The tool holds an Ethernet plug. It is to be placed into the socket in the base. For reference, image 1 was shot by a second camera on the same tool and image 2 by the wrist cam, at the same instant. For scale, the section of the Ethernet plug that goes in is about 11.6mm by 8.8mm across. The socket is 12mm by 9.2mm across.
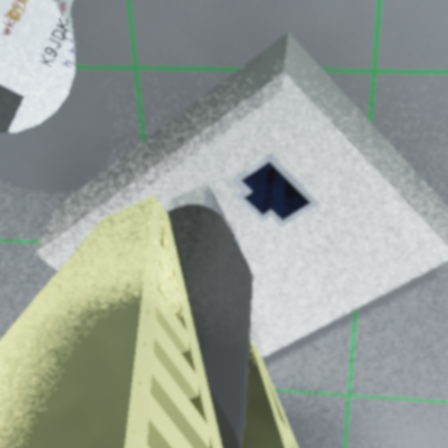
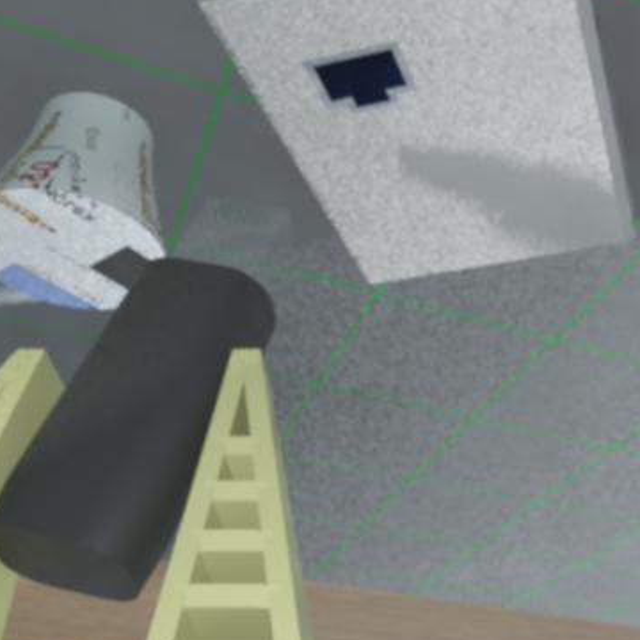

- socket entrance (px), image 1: (276, 191)
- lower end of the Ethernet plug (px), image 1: (206, 221)
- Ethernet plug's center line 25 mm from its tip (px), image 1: (191, 292)
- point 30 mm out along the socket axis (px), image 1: (265, 303)
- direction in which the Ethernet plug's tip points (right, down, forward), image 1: [0.10, -0.35, 0.93]
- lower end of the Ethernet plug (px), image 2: (253, 220)
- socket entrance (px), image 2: (360, 75)
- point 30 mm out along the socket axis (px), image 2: (348, 239)
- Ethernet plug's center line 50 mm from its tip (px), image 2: (81, 527)
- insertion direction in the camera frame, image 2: [0.00, -0.87, 0.50]
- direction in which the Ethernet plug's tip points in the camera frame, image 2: [0.23, -0.75, 0.62]
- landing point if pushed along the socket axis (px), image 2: (270, 99)
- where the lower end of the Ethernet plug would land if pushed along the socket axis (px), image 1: (221, 141)

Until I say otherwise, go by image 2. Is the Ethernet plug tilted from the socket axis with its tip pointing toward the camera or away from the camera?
away

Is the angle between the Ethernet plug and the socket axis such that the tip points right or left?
right

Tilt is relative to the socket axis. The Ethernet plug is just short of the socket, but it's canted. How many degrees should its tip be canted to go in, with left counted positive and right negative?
+15.0°

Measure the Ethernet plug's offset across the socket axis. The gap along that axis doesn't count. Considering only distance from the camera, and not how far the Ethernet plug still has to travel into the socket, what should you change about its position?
Move it closer to the camera

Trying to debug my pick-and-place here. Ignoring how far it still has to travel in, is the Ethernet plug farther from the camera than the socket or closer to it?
Farther

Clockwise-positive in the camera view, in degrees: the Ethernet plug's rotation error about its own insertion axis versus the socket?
14.6°
